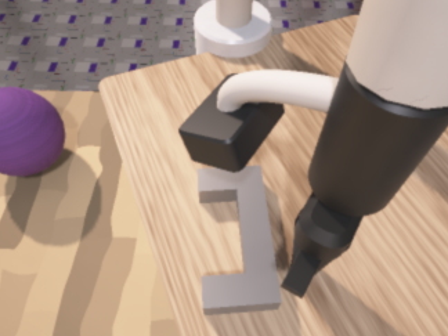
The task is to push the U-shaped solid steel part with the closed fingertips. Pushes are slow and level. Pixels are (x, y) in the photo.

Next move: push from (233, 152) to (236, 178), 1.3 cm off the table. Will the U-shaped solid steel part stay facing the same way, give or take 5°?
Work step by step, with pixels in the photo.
In the photo, it goes mostly down.
The center of mass is at (242, 233).
The push's line passes through the center of mass.
Pushing down, through the center of mass, slides it with almost no turn.
Answer: Yes.
